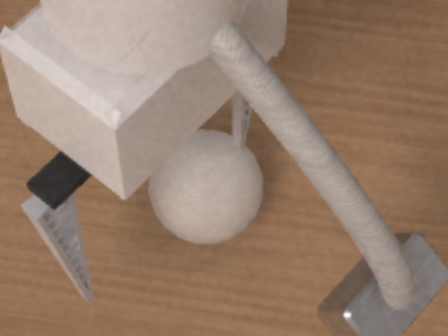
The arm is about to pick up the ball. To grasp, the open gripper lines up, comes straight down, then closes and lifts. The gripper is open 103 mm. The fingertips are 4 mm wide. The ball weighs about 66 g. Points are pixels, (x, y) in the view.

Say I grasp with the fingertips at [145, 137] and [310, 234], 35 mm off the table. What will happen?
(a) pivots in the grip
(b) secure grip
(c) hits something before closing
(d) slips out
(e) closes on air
b
